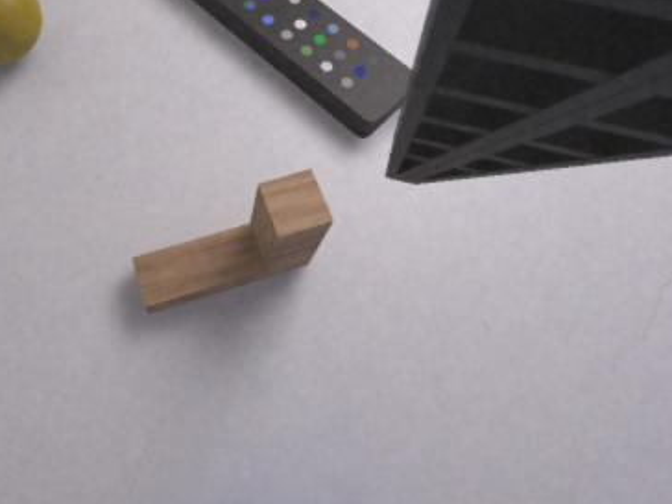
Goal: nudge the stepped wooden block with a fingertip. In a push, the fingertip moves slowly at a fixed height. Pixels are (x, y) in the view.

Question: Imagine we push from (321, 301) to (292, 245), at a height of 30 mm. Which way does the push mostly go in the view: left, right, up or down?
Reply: up

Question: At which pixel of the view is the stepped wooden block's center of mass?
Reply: (250, 244)

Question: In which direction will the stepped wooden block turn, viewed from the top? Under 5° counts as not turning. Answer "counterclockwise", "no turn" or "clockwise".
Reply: counterclockwise
